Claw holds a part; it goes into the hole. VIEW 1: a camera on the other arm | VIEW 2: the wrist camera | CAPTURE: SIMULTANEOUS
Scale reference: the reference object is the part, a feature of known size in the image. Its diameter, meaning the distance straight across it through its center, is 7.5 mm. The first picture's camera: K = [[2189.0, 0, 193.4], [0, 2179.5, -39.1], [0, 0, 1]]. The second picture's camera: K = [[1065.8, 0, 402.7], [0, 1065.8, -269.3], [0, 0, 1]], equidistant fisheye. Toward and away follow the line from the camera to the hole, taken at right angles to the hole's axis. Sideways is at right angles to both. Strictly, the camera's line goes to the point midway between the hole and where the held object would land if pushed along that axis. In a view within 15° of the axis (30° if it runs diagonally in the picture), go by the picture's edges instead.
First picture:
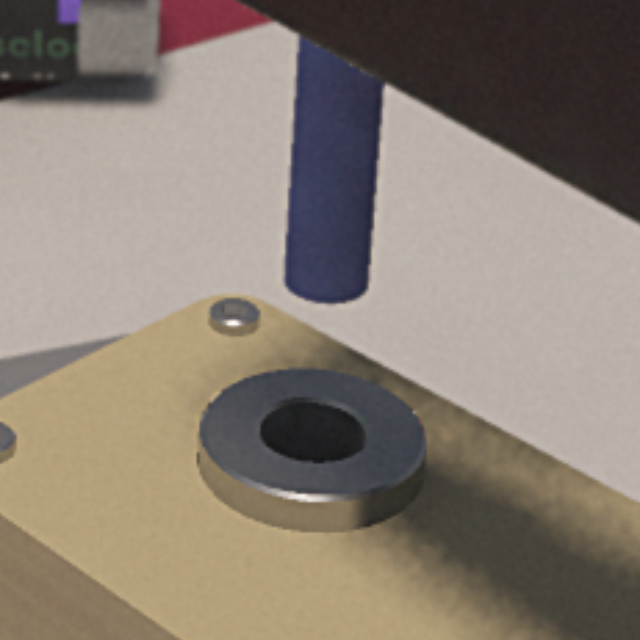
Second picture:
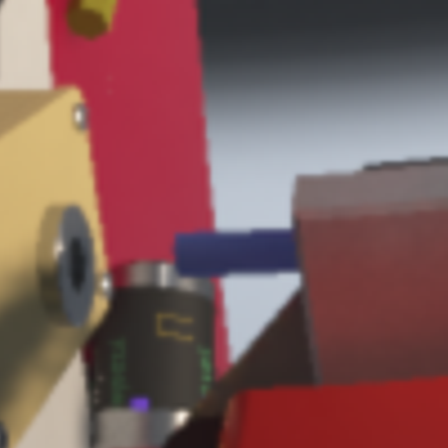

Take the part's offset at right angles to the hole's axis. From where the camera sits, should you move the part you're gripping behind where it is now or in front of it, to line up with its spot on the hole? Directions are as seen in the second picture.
Behind
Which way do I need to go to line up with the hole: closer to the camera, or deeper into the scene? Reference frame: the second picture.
Deeper into the scene.
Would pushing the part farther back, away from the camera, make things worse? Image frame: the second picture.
No
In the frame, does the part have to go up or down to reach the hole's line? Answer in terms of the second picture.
It has to go down in the frame.
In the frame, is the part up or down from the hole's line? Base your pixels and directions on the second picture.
It's up from the line in the frame.
